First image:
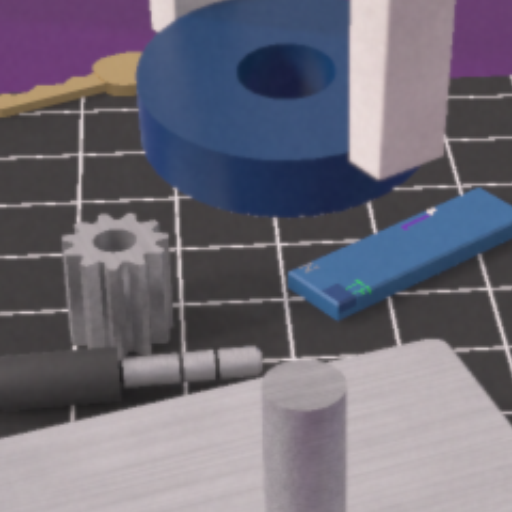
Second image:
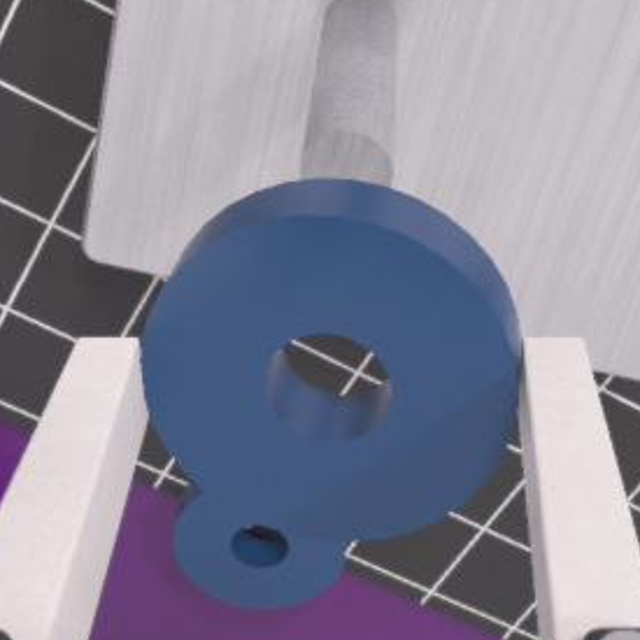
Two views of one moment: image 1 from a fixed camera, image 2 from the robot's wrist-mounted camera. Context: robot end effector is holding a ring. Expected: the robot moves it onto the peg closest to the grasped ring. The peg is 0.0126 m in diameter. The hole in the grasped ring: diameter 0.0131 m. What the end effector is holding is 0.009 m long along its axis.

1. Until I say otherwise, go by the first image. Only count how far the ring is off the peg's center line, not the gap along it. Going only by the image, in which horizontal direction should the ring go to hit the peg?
Rightward
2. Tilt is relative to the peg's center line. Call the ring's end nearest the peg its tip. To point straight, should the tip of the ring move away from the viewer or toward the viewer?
toward
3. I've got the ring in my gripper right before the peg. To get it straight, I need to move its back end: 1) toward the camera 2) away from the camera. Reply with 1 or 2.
2
